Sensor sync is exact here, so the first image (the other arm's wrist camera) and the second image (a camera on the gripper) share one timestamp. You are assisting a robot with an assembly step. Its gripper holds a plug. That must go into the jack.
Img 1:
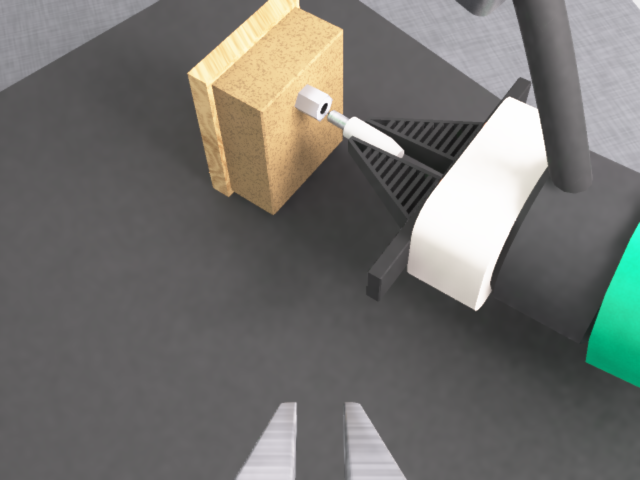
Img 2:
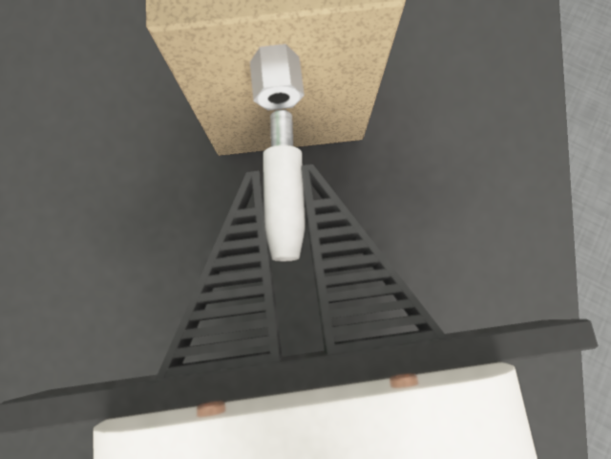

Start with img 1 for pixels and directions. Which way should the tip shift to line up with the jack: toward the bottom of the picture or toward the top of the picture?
Up
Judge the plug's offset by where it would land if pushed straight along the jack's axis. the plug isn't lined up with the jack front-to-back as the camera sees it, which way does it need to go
forward, toward the camera
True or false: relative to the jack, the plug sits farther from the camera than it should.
True
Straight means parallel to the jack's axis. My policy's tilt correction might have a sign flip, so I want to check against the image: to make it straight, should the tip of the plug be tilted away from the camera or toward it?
The tip should be tilted toward the camera.
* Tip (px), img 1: (330, 115)
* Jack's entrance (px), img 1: (324, 108)
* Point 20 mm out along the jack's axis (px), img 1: (362, 129)
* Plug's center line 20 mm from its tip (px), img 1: (366, 137)
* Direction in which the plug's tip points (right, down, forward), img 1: [-0.76, -0.52, 0.38]
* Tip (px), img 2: (281, 113)
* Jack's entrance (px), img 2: (278, 98)
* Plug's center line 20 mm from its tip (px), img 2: (283, 188)
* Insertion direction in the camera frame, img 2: [-0.11, -0.97, 0.23]
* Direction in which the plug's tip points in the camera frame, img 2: [-0.04, -0.97, 0.25]
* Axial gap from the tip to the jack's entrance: 3 mm
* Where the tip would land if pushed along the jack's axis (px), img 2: (279, 102)
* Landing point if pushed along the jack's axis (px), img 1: (324, 111)
